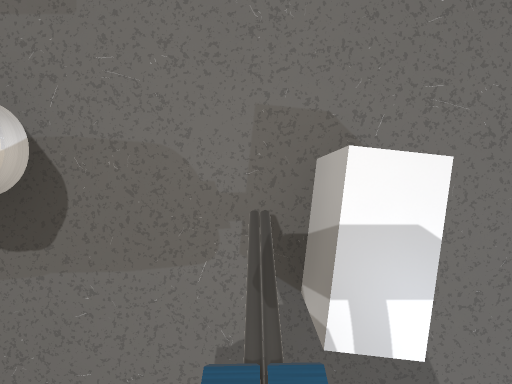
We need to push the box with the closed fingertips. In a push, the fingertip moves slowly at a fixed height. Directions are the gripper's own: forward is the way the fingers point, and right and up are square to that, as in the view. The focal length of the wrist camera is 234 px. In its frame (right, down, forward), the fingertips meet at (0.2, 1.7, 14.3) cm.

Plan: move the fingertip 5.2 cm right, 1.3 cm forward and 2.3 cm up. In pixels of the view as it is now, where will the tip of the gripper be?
(344, 174)

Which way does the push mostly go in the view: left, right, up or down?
right

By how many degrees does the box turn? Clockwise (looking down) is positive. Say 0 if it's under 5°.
14

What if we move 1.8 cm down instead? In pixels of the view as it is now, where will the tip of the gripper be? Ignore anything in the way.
(260, 241)

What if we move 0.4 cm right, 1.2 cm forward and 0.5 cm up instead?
(266, 202)

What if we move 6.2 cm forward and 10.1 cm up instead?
(254, 27)

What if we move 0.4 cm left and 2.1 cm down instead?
(254, 244)

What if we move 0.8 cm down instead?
(259, 229)

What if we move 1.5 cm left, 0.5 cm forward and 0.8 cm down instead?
(236, 225)

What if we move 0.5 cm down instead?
(259, 225)
